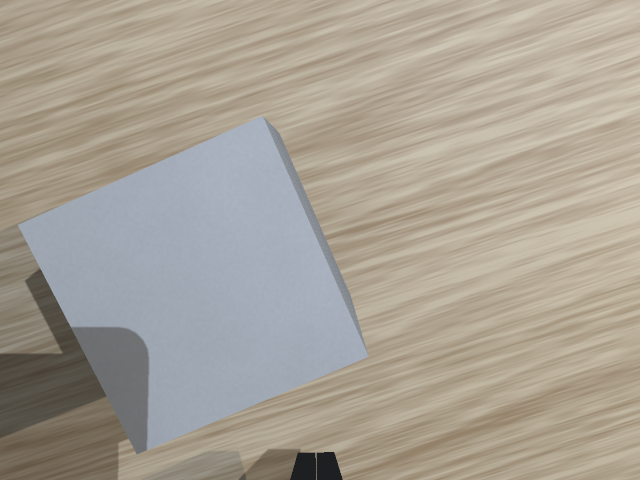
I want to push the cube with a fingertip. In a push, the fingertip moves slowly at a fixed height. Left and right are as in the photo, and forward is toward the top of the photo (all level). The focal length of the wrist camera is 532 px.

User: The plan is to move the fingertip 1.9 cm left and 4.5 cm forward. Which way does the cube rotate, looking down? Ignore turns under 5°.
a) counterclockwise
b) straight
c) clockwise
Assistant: b

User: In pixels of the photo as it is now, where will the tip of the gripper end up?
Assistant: [244, 308]

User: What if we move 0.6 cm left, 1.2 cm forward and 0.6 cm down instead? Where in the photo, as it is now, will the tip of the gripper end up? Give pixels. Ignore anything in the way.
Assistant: [294, 416]

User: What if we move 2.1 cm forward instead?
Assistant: [316, 392]
